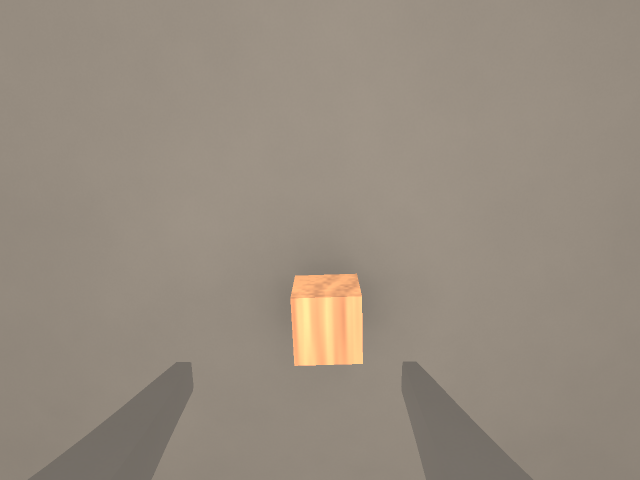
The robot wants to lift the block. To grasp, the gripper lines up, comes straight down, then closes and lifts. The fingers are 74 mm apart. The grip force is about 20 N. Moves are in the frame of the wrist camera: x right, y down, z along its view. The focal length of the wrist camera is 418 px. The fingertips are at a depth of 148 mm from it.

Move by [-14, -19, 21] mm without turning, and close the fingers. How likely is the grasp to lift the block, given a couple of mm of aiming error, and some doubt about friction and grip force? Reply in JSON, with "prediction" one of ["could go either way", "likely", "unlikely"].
{"prediction": "could go either way"}

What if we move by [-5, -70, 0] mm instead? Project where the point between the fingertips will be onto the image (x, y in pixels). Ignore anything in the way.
[281, 175]

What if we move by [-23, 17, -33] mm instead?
[206, 473]

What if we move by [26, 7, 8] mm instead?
[368, 387]

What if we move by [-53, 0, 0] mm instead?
[147, 374]

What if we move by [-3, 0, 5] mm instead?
[288, 370]

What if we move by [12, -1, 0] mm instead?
[329, 371]
